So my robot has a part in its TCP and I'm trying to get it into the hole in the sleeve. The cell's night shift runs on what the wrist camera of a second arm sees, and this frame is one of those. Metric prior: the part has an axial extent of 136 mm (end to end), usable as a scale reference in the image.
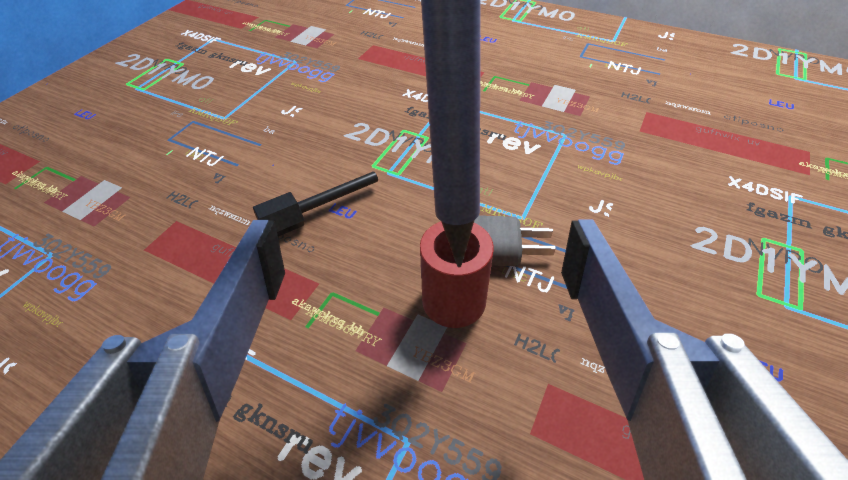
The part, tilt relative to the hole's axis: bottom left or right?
right
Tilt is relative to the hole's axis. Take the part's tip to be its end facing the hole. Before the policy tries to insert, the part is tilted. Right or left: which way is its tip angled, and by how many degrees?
Right, 4 degrees
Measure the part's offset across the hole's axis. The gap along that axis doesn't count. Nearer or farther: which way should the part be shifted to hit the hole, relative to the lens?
Farther
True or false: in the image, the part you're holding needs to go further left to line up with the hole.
True
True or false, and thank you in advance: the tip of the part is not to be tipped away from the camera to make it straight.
False
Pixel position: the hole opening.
[456, 245]
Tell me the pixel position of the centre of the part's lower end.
[459, 266]
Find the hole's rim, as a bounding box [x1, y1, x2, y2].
[433, 228, 479, 263]
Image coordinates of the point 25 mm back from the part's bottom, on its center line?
[457, 219]
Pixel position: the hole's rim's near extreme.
[455, 263]
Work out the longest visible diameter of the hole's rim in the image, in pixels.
46
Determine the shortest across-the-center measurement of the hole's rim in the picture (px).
35
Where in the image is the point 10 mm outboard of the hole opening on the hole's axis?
[457, 231]
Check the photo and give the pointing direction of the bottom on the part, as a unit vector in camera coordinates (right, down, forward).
[0.07, 0.78, 0.62]
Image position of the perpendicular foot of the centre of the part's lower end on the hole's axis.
[457, 236]
